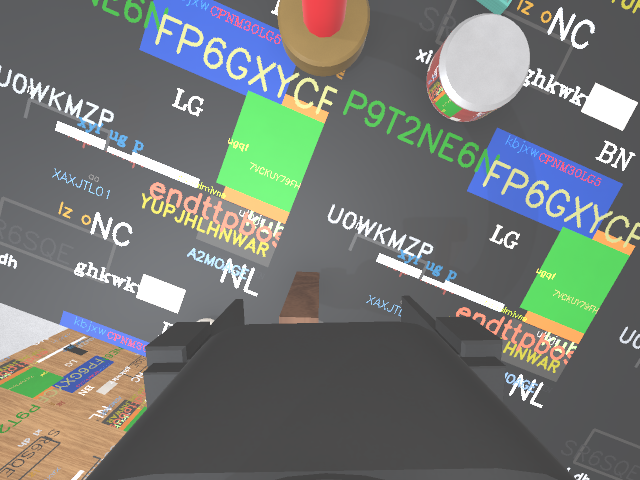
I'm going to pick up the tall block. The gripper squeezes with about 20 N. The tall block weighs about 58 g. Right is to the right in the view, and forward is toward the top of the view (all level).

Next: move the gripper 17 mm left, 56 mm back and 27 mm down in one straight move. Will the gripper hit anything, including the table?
No
